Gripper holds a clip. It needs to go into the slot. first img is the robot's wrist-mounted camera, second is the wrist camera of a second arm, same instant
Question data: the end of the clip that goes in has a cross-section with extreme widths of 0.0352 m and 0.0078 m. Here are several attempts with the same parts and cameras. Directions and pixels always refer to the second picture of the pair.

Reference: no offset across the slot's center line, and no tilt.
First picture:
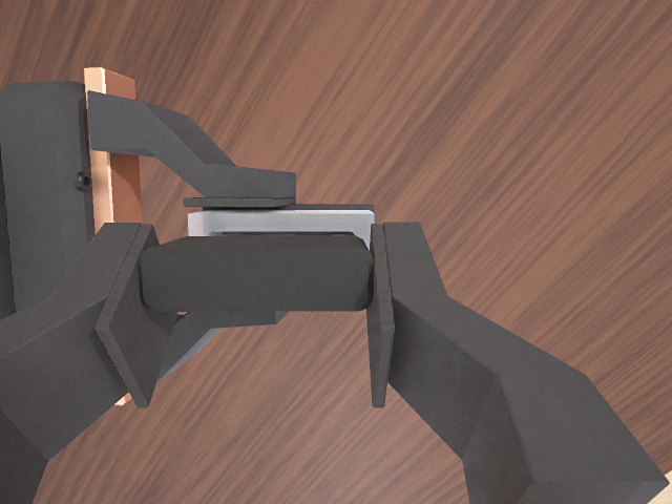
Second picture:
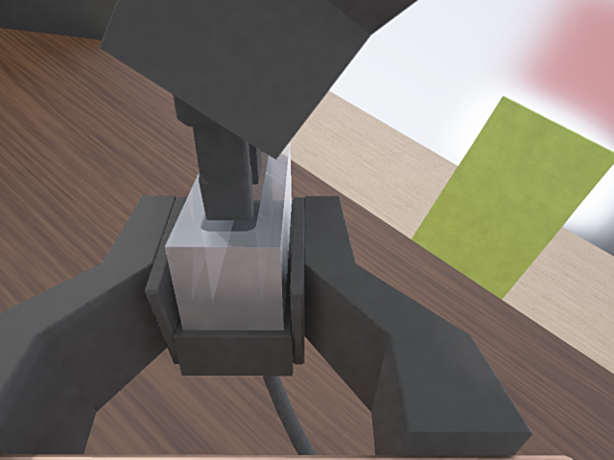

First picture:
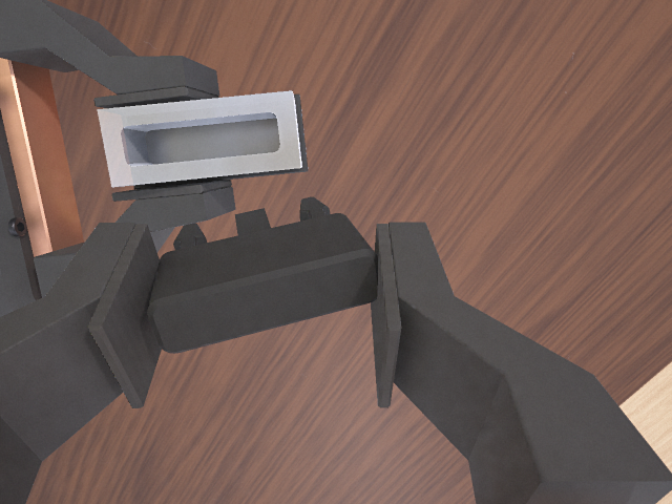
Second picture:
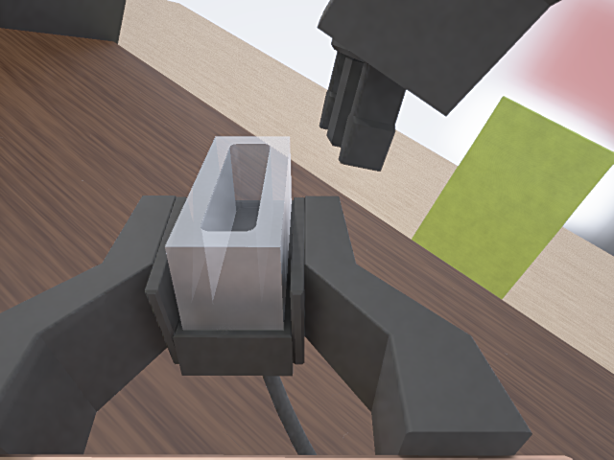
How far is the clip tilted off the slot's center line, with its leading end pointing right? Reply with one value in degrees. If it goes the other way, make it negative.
-13
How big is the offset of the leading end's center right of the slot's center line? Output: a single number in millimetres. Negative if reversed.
+22
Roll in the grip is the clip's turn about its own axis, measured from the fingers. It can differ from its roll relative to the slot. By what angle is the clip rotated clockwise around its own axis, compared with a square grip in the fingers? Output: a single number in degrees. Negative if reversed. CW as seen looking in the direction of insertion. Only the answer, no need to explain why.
-9
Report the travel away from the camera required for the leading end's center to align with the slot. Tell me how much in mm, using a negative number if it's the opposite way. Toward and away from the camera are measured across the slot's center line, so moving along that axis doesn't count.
-9
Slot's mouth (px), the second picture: (240, 179)
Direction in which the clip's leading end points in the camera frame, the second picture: [-0.23, 0.89, 0.40]

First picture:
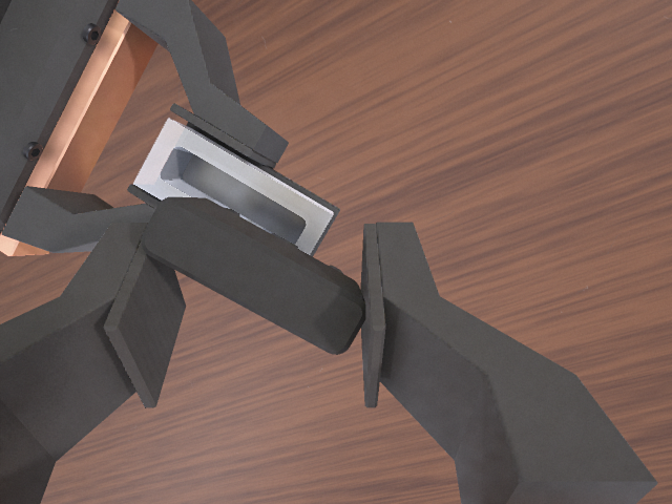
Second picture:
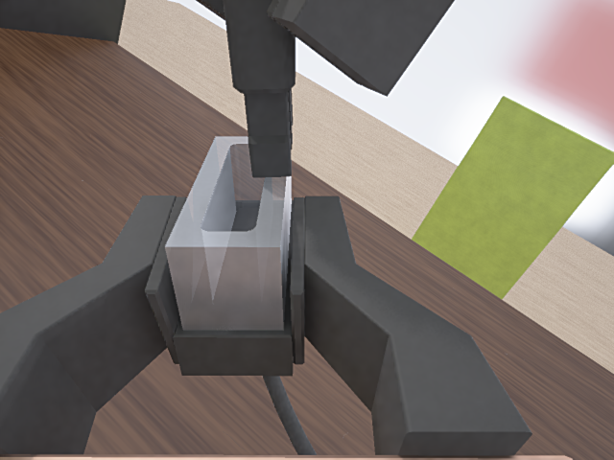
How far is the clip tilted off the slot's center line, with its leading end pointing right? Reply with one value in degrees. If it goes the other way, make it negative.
+1
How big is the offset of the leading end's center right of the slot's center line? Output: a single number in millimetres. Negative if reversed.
+8
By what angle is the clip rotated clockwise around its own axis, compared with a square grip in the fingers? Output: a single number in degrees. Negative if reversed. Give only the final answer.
+29
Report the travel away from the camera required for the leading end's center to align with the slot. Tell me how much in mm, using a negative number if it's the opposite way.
-15
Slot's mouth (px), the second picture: (240, 179)
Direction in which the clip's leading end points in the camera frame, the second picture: [0.03, 0.83, 0.55]

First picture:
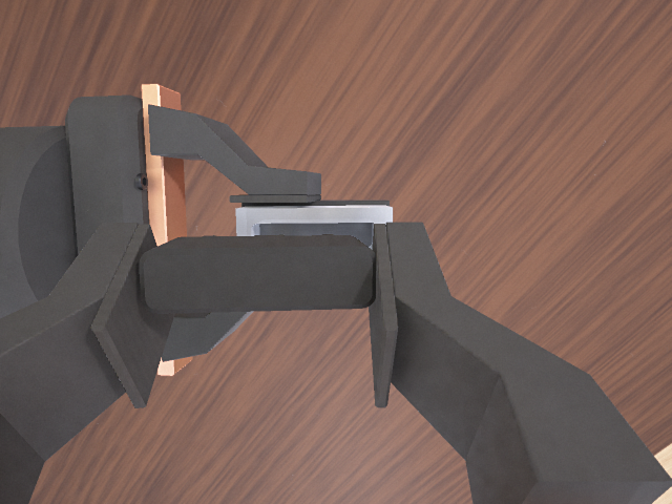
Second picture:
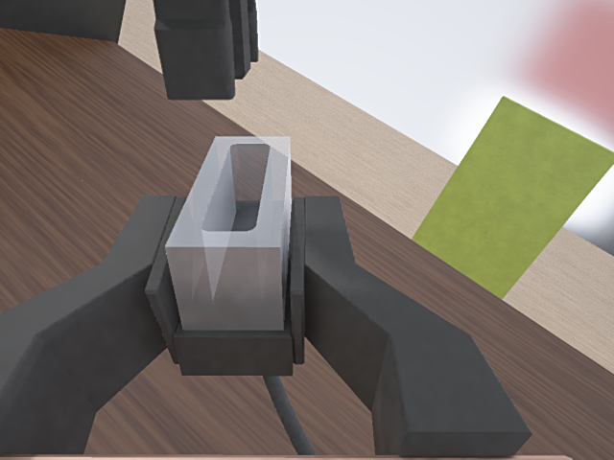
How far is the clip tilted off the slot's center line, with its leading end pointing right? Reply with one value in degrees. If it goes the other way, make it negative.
-1
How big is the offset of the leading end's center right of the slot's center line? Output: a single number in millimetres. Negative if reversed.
-1
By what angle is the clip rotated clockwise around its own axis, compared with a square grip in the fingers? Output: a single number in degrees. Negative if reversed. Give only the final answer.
0
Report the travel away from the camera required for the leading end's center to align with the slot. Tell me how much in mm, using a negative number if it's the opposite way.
+10
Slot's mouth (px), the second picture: (240, 179)
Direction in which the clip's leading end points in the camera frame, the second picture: [0.00, 0.87, 0.49]

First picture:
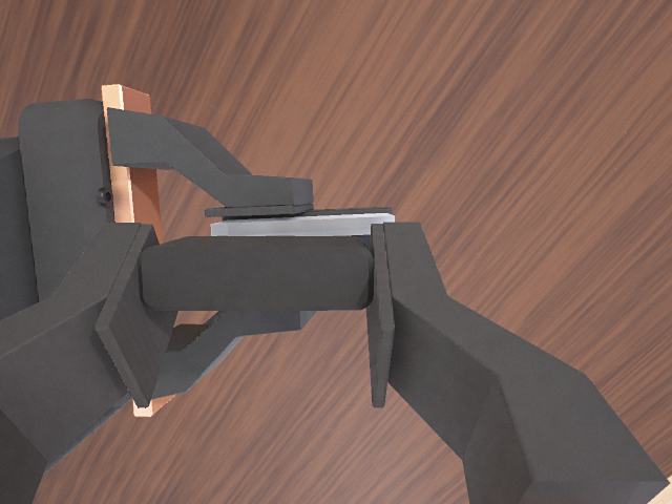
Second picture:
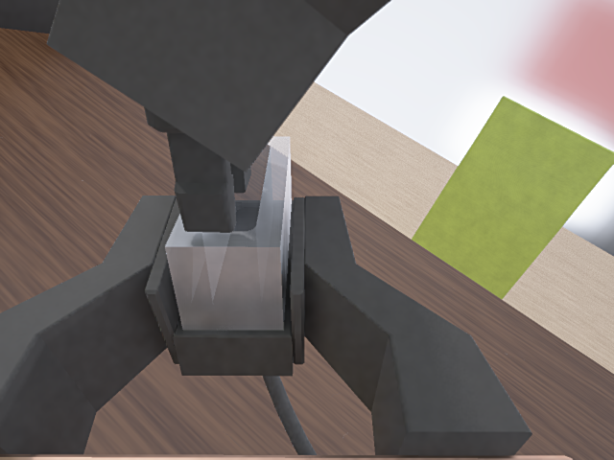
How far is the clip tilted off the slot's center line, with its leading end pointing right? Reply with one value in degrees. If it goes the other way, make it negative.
0
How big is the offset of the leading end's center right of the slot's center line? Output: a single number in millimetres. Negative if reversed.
-3
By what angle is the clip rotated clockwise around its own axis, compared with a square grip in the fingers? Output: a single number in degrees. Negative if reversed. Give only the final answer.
0
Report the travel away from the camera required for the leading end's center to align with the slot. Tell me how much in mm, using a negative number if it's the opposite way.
+5
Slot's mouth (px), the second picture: (240, 179)
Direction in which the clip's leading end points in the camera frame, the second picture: [0.00, 0.83, 0.55]

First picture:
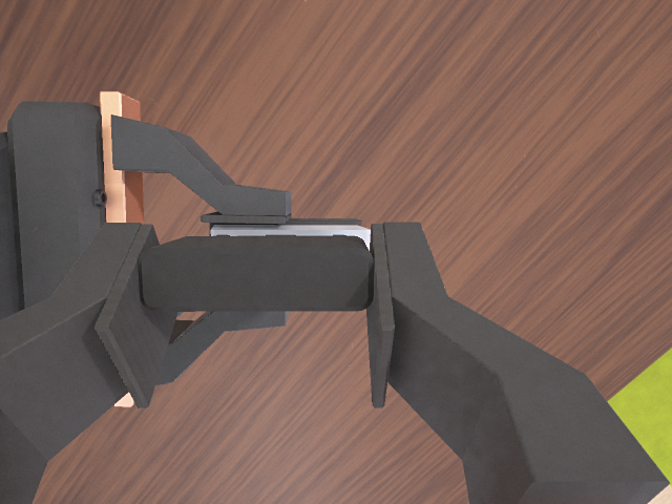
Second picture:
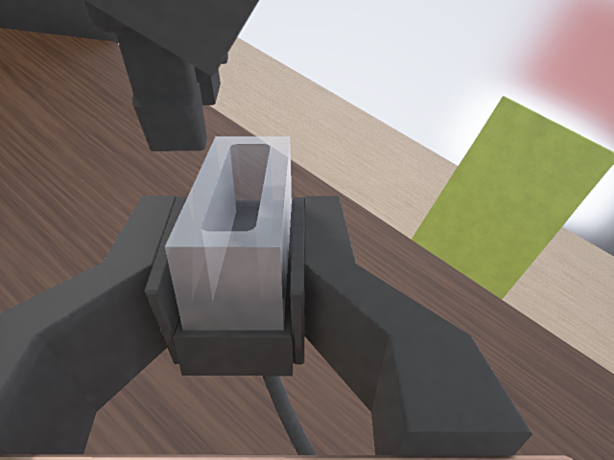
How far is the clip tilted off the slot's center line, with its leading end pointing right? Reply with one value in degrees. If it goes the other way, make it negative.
+2
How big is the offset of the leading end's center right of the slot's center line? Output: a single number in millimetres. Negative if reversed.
-6
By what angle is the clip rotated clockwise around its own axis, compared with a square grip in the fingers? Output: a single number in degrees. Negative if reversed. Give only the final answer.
0
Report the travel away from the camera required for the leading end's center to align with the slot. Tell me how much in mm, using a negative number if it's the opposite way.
+4
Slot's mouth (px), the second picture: (240, 179)
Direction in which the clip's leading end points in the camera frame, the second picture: [0.00, 0.71, 0.70]
